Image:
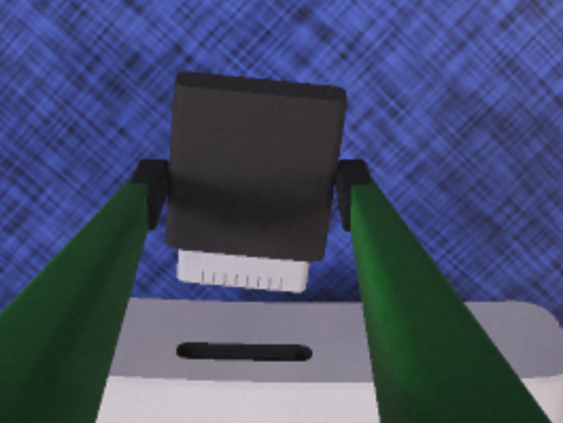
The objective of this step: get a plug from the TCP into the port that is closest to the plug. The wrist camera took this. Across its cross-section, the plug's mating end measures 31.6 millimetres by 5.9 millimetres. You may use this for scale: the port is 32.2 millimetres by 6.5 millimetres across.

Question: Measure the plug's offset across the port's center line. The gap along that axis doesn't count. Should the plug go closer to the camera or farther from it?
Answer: Closer

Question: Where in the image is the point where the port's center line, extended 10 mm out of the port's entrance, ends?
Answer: [244, 317]

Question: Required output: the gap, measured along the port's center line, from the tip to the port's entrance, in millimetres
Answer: 15.2

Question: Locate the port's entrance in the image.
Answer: [244, 352]

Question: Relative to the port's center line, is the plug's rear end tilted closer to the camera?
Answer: yes

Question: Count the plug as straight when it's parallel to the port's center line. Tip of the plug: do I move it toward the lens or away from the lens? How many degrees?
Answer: Toward the lens, 6°

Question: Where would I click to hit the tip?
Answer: [241, 280]

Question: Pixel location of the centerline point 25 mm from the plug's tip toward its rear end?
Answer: [250, 193]

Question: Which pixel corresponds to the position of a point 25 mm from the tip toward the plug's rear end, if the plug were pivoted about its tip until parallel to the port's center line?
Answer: [242, 187]

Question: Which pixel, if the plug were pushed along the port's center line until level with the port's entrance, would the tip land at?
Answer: [241, 332]

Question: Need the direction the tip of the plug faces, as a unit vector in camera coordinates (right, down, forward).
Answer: [-0.10, 0.93, 0.35]

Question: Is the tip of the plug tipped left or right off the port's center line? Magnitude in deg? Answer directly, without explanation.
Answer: 4 degrees left

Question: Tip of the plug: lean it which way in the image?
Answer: Right

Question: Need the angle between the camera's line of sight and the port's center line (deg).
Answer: 56

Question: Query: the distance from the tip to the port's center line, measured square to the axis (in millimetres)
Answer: 8.9

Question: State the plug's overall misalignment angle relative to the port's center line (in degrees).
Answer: 8
